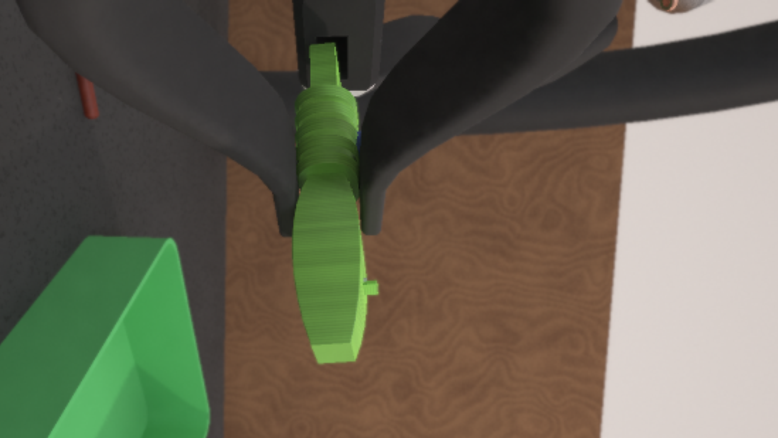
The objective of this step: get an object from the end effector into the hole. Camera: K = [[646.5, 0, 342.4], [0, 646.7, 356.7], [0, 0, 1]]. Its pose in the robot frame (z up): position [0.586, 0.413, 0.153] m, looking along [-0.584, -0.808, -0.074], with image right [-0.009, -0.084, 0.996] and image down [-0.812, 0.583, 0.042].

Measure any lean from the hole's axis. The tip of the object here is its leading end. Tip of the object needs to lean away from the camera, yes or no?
No
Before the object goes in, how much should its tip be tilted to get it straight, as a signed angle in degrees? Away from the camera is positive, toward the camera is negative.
-3°
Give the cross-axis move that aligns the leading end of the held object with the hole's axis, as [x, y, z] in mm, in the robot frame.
[-1.4, -1.3, 1.4]
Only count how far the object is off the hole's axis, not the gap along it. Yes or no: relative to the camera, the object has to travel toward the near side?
No
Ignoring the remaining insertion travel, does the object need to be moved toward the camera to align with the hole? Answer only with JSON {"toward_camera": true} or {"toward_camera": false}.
{"toward_camera": false}
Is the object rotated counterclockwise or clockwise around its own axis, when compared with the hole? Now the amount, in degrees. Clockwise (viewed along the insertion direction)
Counterclockwise, 6°
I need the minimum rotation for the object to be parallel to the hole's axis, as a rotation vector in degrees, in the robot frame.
[0, 0, 3]
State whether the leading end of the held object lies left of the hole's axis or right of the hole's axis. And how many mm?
Left, 1.5 mm
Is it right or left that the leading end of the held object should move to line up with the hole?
Right
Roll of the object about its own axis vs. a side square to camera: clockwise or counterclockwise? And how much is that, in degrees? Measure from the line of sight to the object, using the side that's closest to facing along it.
Counterclockwise, 6°
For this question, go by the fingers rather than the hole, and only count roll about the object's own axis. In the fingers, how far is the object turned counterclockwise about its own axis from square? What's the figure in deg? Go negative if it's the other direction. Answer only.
6
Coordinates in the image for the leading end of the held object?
(325, 63)
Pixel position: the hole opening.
(332, 59)
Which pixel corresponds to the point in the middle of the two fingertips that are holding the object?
(329, 207)
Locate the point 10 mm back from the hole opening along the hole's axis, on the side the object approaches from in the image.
(333, 95)
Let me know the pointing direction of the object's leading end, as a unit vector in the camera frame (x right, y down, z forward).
[-0.03, -0.94, 0.35]
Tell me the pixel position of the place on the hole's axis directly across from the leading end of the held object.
(332, 69)
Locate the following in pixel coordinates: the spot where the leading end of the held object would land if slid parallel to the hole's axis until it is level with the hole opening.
(325, 53)
